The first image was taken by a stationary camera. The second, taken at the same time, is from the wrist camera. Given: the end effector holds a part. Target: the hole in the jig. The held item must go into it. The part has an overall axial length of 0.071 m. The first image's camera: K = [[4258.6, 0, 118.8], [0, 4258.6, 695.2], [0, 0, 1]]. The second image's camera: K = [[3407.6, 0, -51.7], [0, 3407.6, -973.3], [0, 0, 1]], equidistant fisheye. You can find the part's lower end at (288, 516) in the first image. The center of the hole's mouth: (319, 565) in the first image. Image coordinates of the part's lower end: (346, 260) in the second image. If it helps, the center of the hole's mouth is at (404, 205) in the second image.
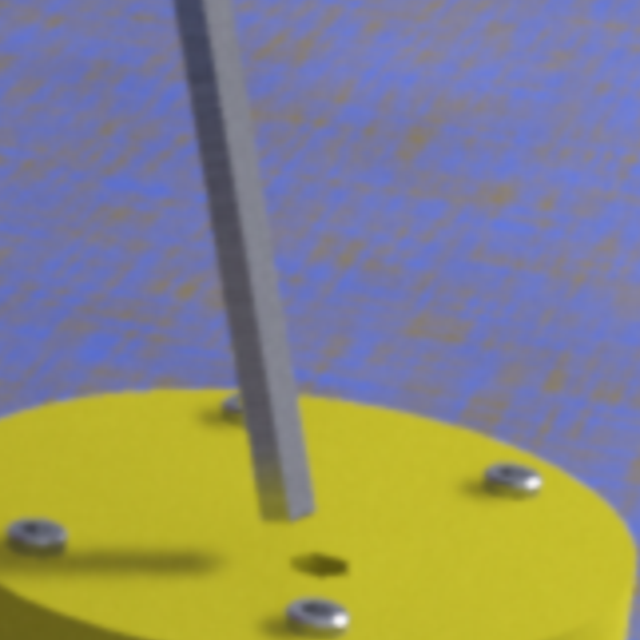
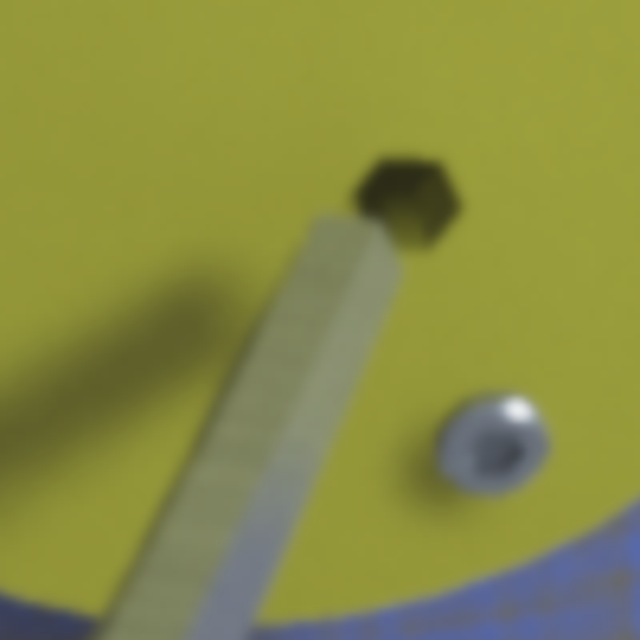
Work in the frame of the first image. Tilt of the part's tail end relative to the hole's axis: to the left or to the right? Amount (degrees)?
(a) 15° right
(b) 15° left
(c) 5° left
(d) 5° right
b
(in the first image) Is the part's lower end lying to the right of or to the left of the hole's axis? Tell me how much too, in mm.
3 mm left
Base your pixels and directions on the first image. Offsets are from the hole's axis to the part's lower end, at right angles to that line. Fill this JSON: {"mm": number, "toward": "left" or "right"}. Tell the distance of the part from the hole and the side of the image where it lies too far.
{"mm": 3, "toward": "left"}
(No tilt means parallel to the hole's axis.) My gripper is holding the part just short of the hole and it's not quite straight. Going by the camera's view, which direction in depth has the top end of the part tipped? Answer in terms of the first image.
Away from the camera
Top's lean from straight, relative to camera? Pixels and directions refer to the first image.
7° away from the camera.
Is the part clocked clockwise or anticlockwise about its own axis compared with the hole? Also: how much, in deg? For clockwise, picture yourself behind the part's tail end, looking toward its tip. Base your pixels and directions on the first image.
3° anticlockwise
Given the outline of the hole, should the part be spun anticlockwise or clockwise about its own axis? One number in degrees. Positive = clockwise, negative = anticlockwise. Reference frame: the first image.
+3
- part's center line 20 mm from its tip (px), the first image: (251, 295)
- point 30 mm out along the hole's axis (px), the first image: (355, 242)
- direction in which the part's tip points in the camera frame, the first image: [0.17, 0.94, 0.28]
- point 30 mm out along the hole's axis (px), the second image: (488, 528)
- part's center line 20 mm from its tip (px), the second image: (253, 460)
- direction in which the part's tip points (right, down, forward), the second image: [0.30, -0.08, 0.95]
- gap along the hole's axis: 4 mm
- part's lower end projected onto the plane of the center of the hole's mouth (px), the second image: (338, 221)
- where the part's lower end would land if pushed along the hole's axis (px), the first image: (283, 559)
